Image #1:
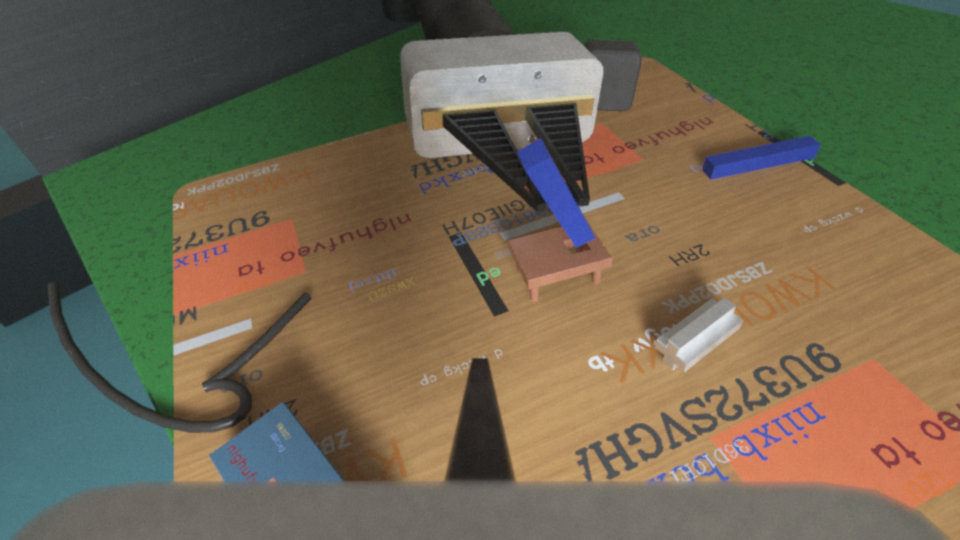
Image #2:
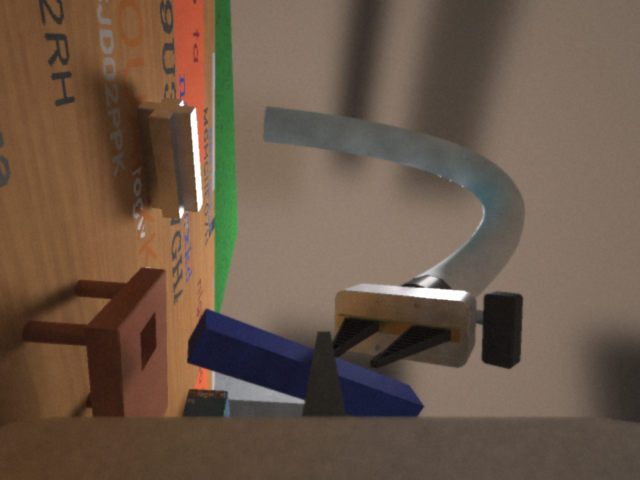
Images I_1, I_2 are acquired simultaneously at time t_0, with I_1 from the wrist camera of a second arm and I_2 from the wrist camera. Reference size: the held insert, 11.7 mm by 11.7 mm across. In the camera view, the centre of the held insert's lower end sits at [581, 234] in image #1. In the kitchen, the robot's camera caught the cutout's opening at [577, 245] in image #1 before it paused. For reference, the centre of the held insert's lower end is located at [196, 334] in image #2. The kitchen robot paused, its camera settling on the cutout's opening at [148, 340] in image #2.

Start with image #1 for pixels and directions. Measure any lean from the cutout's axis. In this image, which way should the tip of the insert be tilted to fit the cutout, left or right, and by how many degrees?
Left, 17.0 degrees
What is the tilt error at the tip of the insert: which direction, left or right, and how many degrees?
Right, 17.0°
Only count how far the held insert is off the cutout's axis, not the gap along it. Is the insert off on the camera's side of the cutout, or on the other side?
the camera's side
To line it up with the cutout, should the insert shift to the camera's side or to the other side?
the other side
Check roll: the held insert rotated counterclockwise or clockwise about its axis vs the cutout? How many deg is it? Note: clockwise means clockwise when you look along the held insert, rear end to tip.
3.6° clockwise
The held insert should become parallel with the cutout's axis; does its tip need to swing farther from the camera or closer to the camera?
closer
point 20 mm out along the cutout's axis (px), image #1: [579, 218]
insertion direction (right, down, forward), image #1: [0.08, 0.69, 0.72]
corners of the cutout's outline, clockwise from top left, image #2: [155, 310], [156, 347], [141, 372], [140, 332]
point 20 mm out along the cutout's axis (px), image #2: [223, 345]
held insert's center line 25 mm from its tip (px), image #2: [273, 361]
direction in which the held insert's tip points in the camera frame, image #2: [-0.83, -0.41, -0.39]
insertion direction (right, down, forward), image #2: [-0.99, -0.09, -0.08]
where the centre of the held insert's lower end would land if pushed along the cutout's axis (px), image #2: [154, 331]
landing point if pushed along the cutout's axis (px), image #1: [580, 249]
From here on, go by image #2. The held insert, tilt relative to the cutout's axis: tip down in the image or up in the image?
up
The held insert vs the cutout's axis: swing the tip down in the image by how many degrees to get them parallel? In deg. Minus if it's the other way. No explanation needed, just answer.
14.7
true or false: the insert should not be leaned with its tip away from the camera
false
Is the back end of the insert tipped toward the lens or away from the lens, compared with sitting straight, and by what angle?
Away from the lens, 23.5°
